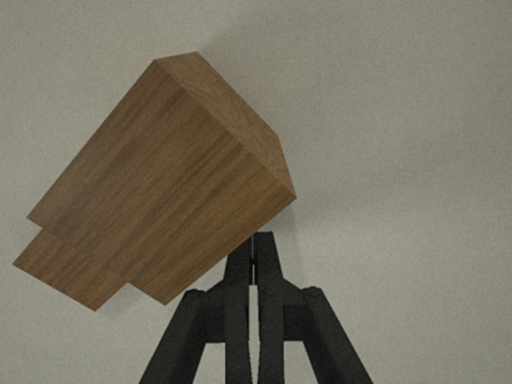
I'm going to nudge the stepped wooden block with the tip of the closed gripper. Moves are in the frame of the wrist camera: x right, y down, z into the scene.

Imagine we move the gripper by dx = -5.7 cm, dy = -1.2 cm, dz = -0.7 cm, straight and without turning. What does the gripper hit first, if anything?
The stepped wooden block

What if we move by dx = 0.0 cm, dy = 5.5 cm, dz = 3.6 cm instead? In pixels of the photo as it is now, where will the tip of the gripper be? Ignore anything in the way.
[253, 323]

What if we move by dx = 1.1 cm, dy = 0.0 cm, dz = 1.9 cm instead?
[272, 241]

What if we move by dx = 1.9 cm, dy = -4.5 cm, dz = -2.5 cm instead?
[297, 152]

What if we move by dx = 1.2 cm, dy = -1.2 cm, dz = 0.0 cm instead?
[276, 224]
